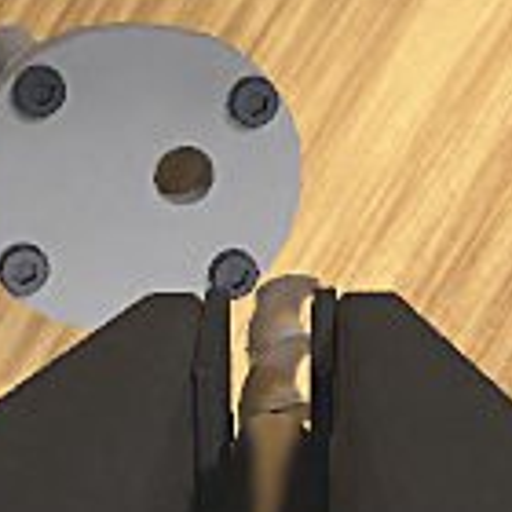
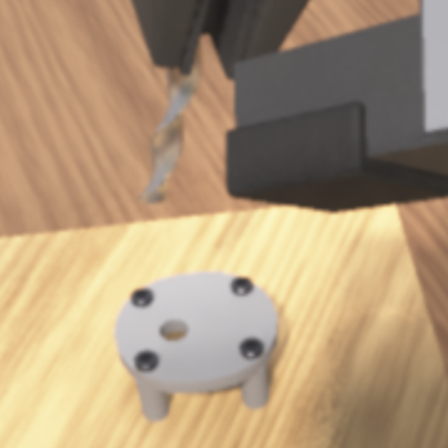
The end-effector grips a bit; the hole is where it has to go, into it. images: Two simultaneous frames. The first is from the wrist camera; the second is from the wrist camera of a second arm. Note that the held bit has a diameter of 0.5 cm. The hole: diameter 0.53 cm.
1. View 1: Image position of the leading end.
[286, 289]

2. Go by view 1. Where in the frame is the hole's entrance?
[184, 176]

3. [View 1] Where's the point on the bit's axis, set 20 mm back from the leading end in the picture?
[279, 386]

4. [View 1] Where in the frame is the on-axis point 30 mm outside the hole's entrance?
[282, 284]

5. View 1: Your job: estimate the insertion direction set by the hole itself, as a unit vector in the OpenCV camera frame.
[-0.31, -0.27, 0.91]

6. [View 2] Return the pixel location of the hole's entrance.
[173, 330]

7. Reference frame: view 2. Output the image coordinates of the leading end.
[152, 198]

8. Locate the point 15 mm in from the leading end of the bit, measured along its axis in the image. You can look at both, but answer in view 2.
[172, 120]

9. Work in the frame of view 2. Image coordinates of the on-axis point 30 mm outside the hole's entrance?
[153, 204]

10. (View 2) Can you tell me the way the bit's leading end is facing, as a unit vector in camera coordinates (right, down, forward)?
[-0.28, 0.68, 0.68]

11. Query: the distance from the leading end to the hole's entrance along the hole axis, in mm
31

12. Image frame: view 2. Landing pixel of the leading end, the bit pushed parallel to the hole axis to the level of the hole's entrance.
[173, 330]

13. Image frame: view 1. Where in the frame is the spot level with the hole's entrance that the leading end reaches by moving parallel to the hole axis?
[184, 176]

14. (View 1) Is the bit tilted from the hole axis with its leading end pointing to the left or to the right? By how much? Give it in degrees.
18 deg right

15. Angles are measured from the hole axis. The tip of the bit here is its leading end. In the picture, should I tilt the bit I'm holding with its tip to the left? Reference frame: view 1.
Yes
